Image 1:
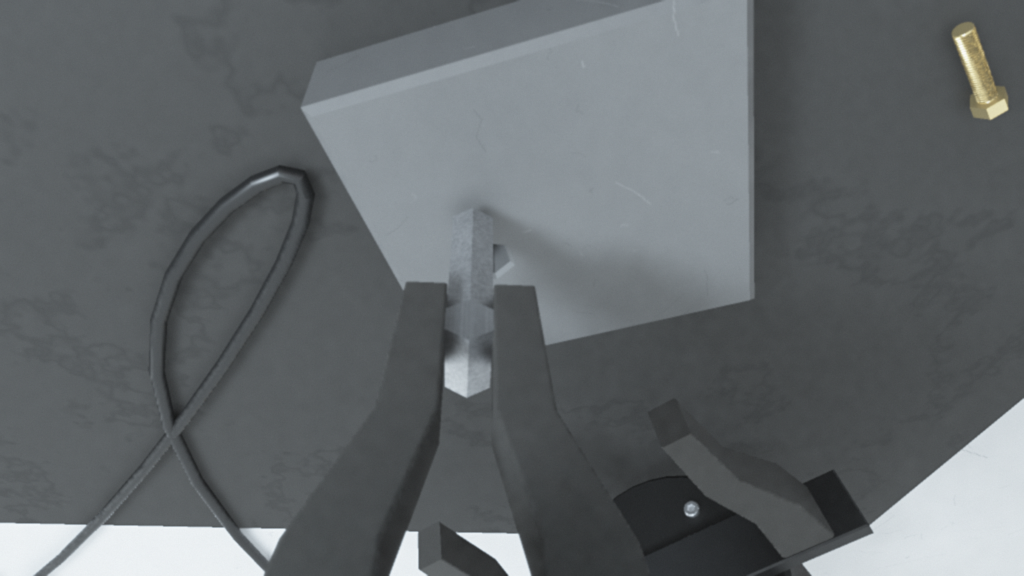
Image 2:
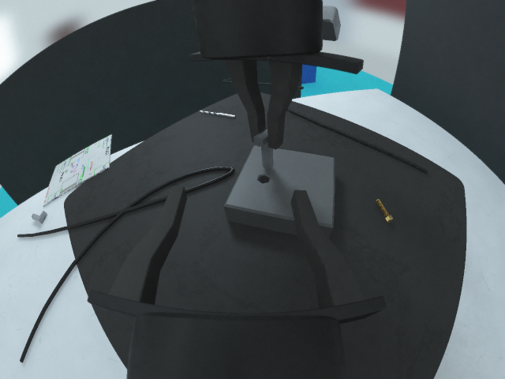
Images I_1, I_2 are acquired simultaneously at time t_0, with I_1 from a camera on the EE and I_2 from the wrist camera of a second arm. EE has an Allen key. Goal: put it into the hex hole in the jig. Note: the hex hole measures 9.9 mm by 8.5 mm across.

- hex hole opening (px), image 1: (489, 260)
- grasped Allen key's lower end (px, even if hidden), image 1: (472, 224)
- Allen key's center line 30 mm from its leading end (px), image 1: (469, 331)
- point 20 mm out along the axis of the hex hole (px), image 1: (492, 326)
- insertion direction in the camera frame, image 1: [-0.06, -0.70, 0.71]
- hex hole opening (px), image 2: (264, 178)
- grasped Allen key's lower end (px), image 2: (267, 166)
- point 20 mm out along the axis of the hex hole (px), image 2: (263, 159)
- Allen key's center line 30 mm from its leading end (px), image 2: (266, 136)
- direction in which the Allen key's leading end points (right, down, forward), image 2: [0.08, 0.69, 0.71]
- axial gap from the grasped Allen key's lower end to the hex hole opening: 2.4 mm
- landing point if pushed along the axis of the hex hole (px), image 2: (267, 168)
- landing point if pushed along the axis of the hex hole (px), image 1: (472, 217)
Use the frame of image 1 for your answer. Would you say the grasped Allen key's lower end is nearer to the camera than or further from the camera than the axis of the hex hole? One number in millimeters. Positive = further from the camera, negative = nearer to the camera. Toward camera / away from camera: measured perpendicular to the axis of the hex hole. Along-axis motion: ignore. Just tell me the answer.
-12.5
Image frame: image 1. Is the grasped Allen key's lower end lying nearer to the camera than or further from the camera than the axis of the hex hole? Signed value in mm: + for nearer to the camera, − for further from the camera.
12.5
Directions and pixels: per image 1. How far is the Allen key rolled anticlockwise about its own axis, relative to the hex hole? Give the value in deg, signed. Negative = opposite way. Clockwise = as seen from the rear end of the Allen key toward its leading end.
-19
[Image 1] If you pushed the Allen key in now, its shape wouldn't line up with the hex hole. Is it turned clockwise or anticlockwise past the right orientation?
It's turned clockwise past it.
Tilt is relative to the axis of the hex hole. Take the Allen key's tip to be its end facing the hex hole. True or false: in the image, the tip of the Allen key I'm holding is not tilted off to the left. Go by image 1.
True
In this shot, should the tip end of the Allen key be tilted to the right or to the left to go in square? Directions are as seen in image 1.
It should be tilted to the left.
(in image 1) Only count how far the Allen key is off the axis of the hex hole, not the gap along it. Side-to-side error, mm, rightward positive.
-3.3 mm
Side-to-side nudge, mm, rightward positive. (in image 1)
3.3 mm
